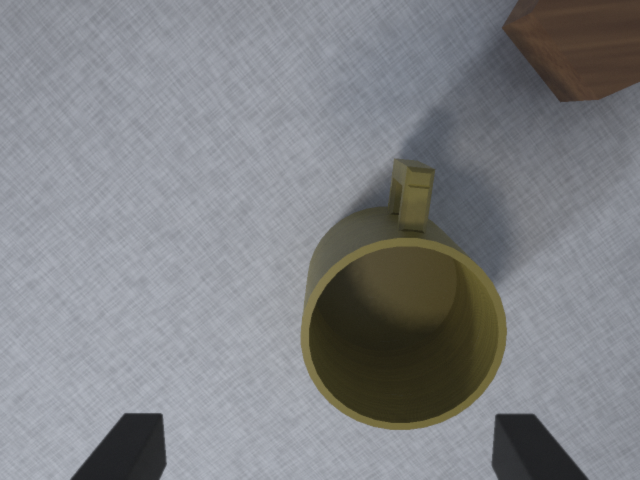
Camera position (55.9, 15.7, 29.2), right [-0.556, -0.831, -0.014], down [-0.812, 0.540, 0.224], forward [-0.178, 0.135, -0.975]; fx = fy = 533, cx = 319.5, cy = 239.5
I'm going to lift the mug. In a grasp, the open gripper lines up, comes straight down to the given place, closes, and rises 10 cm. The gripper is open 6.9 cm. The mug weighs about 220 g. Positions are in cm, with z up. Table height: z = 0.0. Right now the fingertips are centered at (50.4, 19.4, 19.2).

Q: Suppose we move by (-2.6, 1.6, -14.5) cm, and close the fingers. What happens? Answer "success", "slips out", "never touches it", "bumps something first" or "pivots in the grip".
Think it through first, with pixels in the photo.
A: Open fingertips: (259, 320) and (400, 320)
Their height above the table: 4.7 cm
Way in: clear.
The fingers overlap it by 3.2 cm from their tips.
Width at the pads: 0.5 cm
Once gripped, the pads press on it about 5° from head-on.
Weight: about 220 g
Center of mass: (392, 290), 4.4 cm horizontally from the middle of where it's gripped
The pads can hold that.
Answer: success

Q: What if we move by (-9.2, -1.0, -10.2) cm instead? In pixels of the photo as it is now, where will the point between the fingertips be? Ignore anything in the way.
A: (466, 448)

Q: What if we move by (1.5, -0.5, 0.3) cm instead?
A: (306, 381)

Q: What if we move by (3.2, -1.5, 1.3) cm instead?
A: (296, 302)
